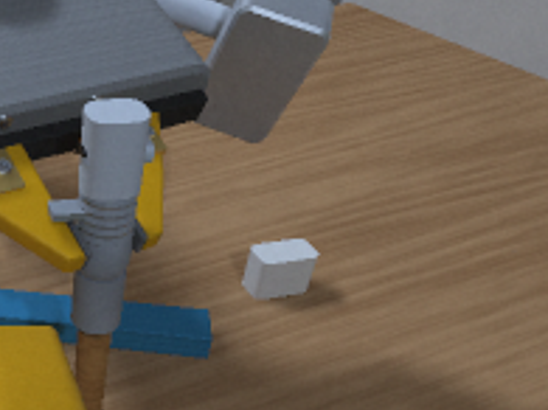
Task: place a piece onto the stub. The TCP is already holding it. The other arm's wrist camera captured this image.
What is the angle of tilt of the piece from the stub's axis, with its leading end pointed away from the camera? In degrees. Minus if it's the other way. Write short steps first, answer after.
If it were straight, the piece would be seen about 49° from end-on
It's seen about 49° from end-on
Its rear end leans 49 - 49 = 0°
So: 0

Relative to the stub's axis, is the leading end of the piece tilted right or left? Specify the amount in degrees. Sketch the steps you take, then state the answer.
Leading end at [95, 318]
50 mm back along its center line: [108, 196]
If it were straight, that would be at [108, 196]
The difference has a component of 0.3 px left
At about 3.32 px/mm, that's 0.3 / 3.32 = 0.1 mm
Its rear end leans asin(0.1 / 50) = 0° that way
So: 0°

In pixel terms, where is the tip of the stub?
[95, 328]

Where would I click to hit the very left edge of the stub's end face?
[78, 326]

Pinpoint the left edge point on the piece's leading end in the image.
[70, 315]

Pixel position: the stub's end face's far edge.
[96, 317]

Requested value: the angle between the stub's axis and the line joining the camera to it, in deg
48

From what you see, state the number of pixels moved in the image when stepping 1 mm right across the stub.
2.9

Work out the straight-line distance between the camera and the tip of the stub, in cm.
26.4 cm

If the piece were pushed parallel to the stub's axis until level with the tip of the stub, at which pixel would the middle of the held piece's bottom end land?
[94, 328]
